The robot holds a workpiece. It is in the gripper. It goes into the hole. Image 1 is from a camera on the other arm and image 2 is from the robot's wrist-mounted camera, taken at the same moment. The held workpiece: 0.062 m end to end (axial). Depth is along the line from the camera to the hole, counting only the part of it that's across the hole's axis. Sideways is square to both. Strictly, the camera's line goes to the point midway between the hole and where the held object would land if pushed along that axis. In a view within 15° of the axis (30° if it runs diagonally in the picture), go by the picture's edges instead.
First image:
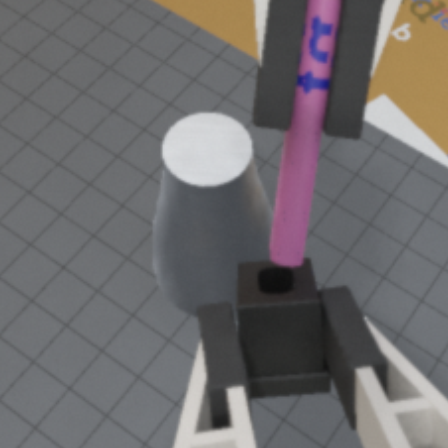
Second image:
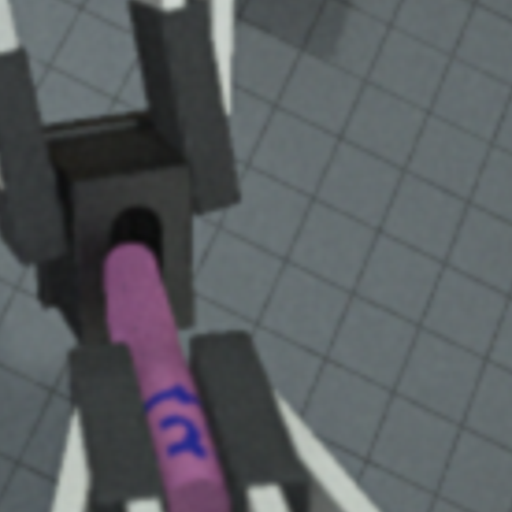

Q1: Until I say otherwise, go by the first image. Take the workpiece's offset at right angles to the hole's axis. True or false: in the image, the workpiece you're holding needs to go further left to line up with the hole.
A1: True

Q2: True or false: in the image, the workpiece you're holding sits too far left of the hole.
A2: False

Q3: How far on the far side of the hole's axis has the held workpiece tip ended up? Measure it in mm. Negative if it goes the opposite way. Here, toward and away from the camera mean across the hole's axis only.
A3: 3.2

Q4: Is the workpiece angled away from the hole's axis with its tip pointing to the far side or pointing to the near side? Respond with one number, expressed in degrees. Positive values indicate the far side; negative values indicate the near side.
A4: -1

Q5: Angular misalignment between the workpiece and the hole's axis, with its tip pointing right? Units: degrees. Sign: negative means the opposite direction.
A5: -11

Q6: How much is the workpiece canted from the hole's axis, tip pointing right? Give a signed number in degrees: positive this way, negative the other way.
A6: -11

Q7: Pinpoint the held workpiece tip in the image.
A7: (285, 254)

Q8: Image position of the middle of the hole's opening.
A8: (276, 279)

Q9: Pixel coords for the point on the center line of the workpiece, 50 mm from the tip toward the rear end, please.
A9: (314, 49)

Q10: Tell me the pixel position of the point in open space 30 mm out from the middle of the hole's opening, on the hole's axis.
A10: (267, 161)

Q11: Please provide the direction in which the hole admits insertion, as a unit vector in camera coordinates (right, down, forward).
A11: [0.05, 0.94, 0.34]

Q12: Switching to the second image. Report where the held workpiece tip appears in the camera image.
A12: (131, 294)

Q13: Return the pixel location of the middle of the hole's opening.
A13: (136, 259)

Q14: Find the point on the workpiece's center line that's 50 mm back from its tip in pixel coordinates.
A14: (182, 482)

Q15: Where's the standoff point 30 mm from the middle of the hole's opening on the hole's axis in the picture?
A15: (204, 346)

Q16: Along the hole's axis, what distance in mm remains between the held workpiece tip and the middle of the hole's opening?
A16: 5.5 mm

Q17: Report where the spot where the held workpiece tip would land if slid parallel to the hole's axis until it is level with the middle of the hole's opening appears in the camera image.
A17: (120, 280)

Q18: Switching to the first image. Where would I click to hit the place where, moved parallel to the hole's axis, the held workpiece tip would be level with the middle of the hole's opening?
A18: (286, 274)
